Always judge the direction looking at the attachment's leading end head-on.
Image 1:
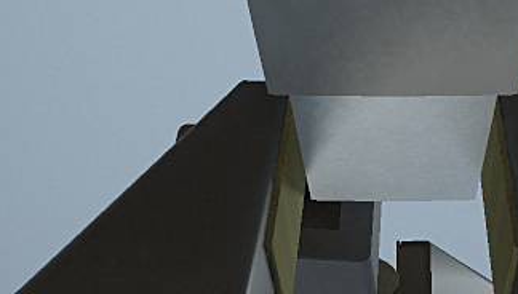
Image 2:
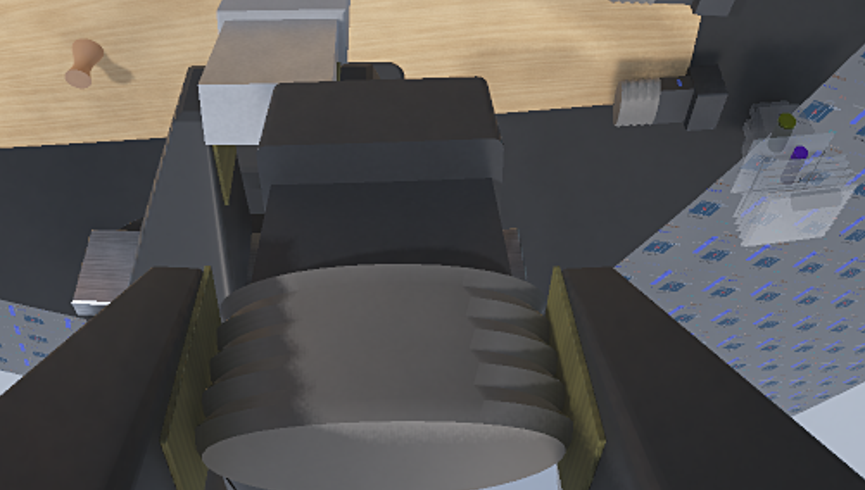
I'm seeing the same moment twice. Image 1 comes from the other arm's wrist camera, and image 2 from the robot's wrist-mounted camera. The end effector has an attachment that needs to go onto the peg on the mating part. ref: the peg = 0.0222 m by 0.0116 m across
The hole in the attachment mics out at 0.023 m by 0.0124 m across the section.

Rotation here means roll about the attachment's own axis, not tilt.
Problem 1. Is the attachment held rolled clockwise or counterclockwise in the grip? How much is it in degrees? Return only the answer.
Clockwise, 2.3°
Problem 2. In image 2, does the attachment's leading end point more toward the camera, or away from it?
Away
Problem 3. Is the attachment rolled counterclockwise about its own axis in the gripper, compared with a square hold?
No
